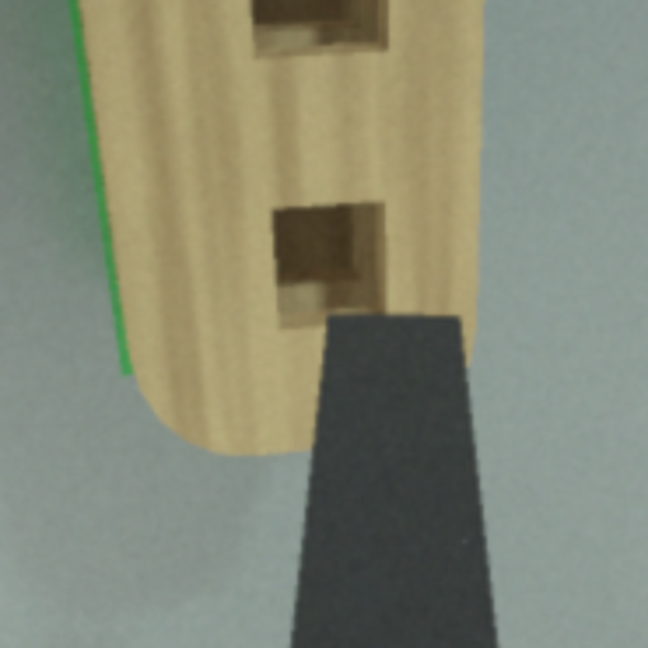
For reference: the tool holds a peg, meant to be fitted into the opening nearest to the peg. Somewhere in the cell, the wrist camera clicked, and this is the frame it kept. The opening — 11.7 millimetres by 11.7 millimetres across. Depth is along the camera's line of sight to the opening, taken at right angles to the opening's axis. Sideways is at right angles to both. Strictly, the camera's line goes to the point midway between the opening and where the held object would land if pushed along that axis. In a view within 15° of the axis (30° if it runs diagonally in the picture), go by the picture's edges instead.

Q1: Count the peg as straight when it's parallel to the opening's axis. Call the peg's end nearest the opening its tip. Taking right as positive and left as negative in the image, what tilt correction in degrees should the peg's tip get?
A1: -10°
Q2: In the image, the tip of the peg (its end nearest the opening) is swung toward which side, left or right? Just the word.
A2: right
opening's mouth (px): [331, 266]
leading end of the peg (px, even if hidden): [392, 378]
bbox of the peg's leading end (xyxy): [335, 318, 452, 435]
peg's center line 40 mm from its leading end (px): [392, 608]
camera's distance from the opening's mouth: 15.7 cm
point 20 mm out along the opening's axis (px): [366, 328]
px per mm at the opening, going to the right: 9.9
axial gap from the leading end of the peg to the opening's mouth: 34.0 mm
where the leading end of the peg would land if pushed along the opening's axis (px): [327, 265]
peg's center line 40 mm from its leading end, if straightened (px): [517, 597]
